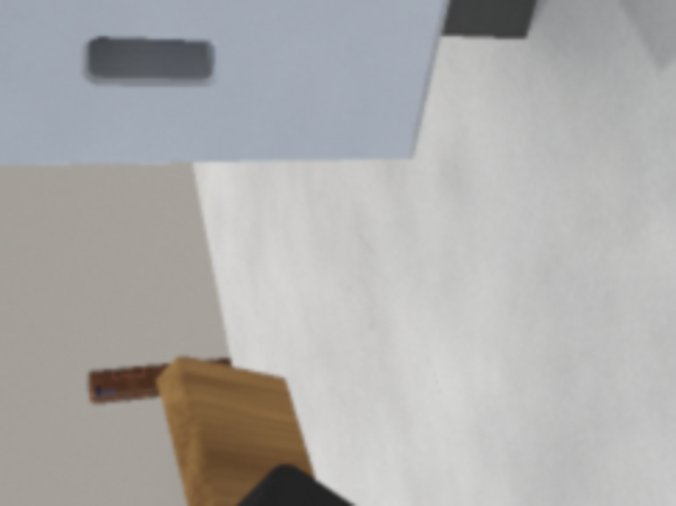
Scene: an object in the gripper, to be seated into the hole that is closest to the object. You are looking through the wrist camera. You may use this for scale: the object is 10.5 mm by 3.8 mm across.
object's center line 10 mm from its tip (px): (248, 471)
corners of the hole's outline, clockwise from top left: (88, 40), (217, 44), (214, 83), (88, 81)
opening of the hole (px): (153, 62)
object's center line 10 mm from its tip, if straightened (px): (248, 471)
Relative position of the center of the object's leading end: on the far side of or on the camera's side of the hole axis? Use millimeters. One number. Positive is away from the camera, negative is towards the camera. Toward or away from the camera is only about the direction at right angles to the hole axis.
-0.2
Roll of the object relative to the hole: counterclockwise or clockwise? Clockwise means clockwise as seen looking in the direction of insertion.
clockwise
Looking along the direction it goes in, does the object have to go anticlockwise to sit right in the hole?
Yes
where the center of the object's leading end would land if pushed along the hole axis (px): (136, 63)
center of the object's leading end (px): (223, 380)
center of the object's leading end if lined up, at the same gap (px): (243, 376)
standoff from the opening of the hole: 42.6 mm
